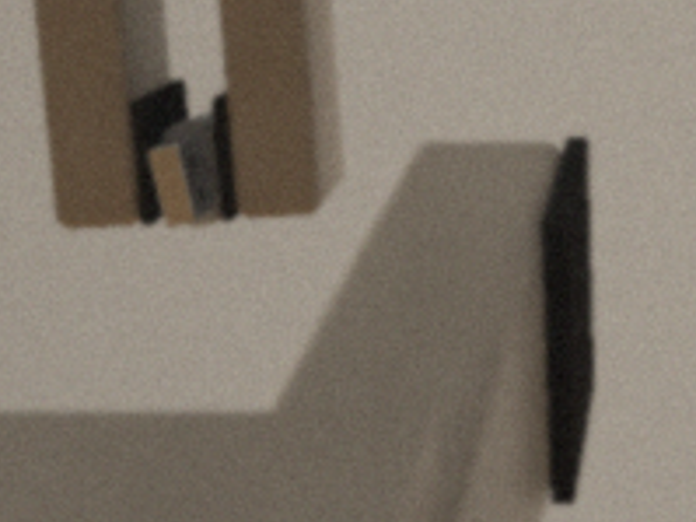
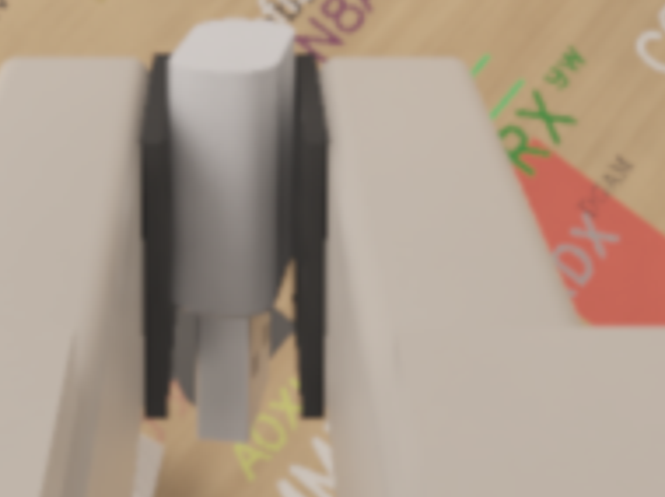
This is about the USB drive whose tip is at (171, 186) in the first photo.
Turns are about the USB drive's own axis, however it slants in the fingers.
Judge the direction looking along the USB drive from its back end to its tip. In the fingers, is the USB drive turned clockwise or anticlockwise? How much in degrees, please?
10° clockwise

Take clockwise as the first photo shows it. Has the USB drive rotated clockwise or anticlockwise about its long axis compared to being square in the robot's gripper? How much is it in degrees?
10° anticlockwise

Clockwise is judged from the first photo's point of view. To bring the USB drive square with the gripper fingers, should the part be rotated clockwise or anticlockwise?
clockwise
